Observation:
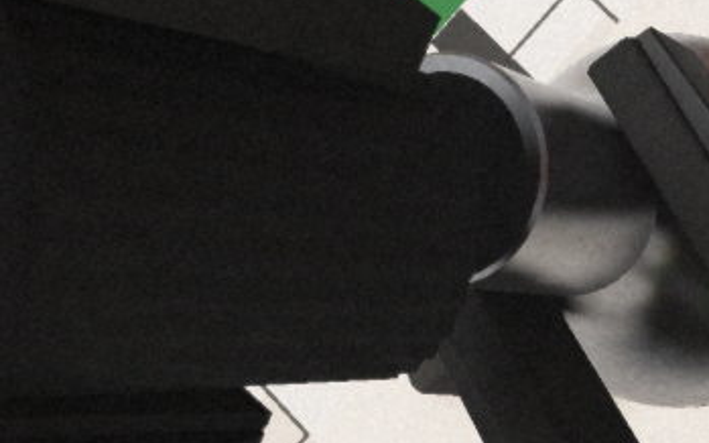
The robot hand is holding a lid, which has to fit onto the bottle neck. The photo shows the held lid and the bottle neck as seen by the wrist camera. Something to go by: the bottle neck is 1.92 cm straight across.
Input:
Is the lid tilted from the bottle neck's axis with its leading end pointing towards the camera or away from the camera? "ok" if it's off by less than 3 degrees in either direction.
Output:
Towards
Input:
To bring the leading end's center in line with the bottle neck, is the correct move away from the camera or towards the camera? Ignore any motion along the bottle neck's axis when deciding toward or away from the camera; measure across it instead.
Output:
Towards
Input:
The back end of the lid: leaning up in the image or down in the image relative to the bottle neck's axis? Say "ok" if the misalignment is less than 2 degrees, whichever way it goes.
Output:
Down
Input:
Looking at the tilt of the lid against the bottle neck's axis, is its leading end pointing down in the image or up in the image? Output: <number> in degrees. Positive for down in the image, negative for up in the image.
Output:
-4
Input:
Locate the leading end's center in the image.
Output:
(378, 220)
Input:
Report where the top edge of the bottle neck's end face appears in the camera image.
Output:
(458, 50)
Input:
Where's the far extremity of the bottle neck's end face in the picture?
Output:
(343, 150)
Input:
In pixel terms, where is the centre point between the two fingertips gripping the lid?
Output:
(303, 229)
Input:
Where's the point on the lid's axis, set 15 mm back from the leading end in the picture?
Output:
(150, 200)
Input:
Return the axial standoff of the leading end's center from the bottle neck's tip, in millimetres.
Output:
4
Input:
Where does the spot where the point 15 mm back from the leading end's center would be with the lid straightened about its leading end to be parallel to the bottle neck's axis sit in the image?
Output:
(194, 192)
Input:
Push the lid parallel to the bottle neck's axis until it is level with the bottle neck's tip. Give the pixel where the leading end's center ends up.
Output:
(413, 226)
